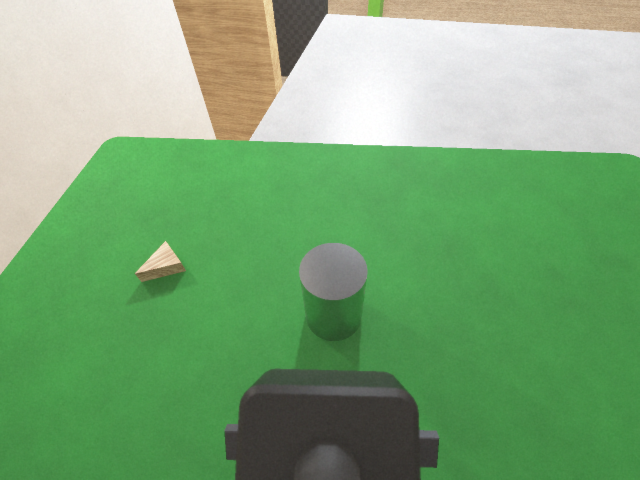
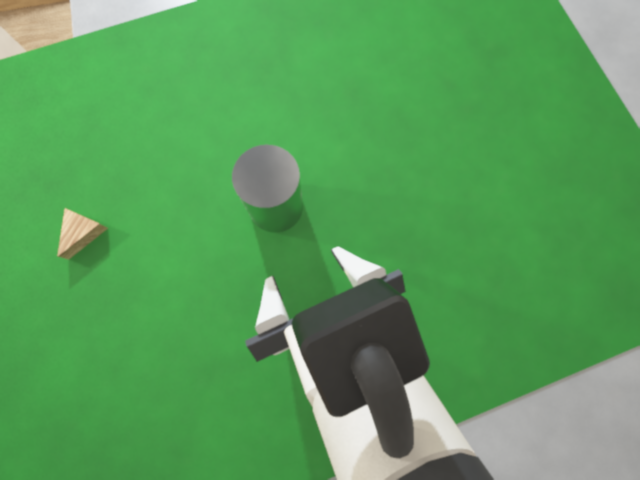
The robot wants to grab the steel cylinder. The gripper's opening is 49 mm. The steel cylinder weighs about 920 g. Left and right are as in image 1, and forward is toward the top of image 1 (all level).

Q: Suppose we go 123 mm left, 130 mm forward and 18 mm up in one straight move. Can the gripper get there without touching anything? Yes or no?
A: No
